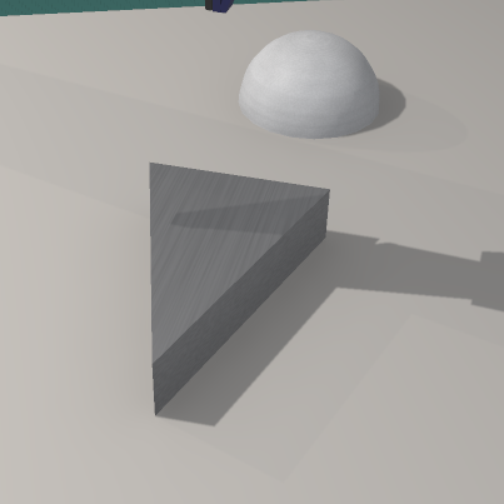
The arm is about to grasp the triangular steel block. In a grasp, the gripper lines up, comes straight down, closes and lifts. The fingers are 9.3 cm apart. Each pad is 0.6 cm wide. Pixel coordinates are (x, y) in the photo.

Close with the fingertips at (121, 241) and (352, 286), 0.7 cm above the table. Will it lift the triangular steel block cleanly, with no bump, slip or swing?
Yes
